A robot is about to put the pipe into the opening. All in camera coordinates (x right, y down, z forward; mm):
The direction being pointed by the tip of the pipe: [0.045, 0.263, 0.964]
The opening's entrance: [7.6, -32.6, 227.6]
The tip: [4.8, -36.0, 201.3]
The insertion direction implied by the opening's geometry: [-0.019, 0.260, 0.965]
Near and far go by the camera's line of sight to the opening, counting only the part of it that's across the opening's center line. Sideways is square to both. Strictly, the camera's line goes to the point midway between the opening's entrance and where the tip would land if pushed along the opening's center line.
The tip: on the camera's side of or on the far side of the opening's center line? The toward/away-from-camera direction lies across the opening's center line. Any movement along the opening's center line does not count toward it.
camera's side
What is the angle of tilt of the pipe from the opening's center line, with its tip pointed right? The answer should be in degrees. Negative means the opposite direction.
4
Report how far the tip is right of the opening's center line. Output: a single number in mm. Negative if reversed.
-3
